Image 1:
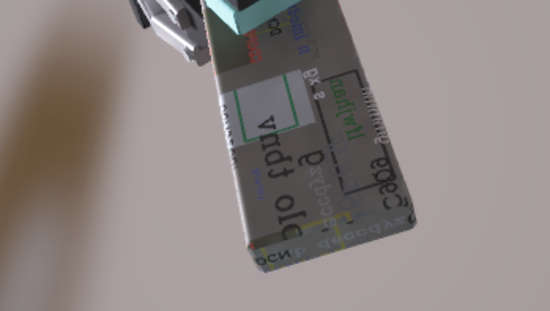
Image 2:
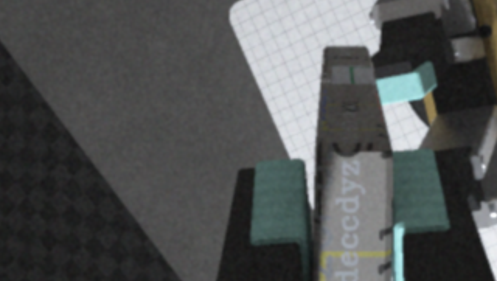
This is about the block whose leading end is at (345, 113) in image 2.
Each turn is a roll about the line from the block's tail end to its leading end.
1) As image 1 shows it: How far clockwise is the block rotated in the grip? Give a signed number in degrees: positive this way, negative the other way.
-5
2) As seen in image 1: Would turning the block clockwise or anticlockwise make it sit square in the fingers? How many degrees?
Clockwise, 5 degrees
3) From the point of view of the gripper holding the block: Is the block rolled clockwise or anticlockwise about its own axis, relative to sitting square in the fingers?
Clockwise
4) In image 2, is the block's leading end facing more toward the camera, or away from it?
Away
